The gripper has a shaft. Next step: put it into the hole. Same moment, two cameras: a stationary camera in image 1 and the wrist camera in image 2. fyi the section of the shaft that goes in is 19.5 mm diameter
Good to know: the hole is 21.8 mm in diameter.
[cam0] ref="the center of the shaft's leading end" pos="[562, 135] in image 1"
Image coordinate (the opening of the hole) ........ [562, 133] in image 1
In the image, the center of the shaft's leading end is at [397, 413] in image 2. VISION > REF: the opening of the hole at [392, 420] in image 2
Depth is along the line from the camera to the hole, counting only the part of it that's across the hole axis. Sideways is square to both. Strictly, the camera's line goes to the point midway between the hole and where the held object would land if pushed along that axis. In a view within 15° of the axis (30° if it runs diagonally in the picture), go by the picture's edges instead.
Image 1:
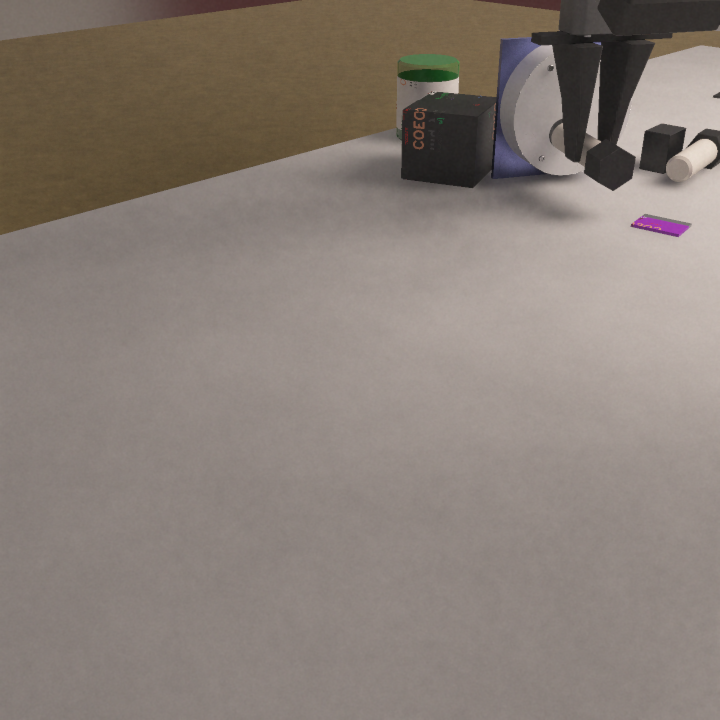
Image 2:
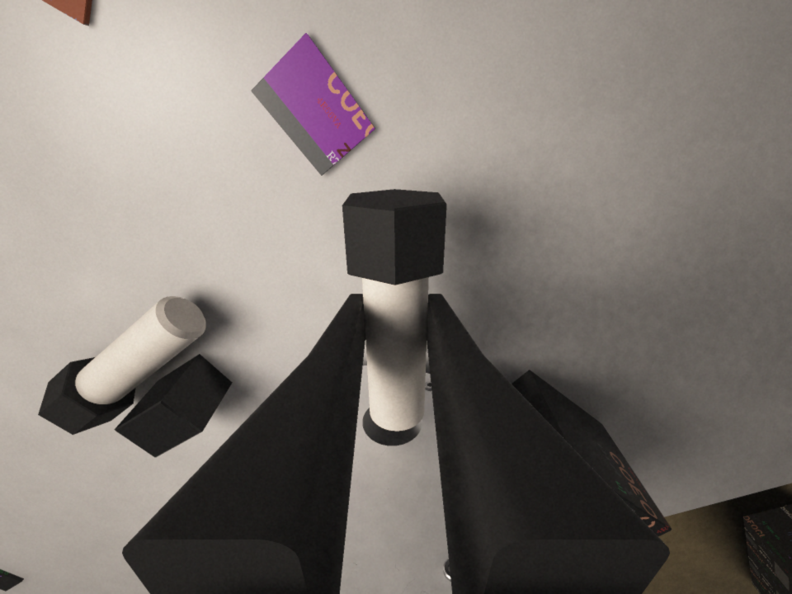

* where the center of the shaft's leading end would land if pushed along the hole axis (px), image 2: [397, 419]
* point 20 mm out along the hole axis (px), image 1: [576, 140]
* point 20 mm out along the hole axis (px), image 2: [391, 377]
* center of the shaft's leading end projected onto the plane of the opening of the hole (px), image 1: [560, 134]
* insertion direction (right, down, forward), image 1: [-0.28, -0.47, 0.84]
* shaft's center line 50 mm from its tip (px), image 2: [395, 286]

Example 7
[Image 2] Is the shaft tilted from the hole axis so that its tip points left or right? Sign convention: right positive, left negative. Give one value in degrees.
0

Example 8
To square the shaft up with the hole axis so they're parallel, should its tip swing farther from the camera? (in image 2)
yes

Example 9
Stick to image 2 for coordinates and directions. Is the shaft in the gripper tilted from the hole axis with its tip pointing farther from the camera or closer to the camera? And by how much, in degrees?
closer, 2°
